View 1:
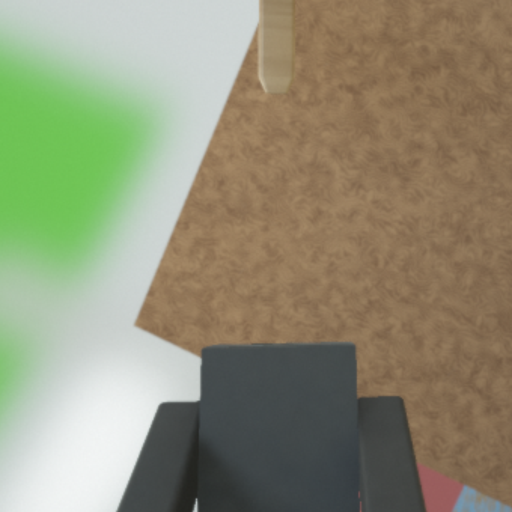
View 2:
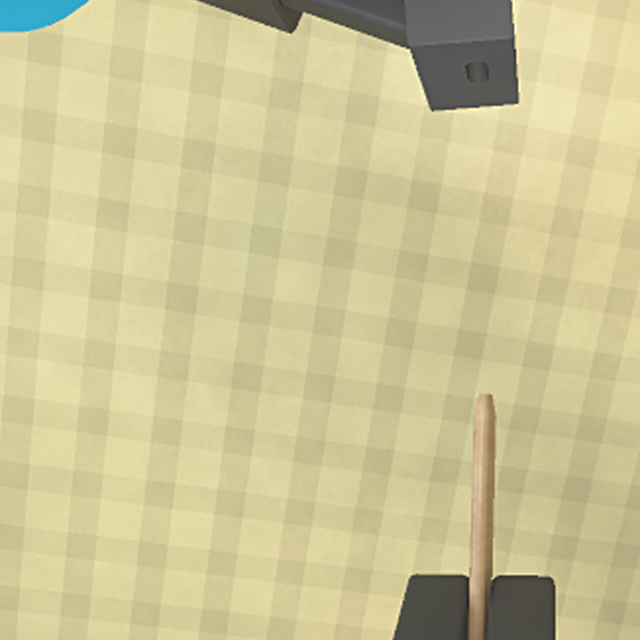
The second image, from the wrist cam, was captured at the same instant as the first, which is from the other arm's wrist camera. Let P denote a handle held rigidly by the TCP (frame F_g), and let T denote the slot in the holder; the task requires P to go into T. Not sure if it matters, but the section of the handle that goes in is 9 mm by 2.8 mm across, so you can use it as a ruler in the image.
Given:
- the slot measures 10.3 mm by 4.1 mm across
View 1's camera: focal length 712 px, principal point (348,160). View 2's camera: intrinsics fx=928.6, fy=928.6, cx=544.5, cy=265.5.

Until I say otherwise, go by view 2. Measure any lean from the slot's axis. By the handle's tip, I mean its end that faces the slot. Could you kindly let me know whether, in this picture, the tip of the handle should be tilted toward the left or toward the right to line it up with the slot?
The tip should be tilted toward the left.
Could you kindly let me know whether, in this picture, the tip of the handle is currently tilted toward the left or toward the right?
The tip is tilted toward the right.
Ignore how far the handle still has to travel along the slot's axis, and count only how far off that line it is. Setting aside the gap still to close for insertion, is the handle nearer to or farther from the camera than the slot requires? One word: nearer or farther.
farther
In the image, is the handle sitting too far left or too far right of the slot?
Left
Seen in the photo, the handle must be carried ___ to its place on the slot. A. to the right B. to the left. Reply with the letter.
A
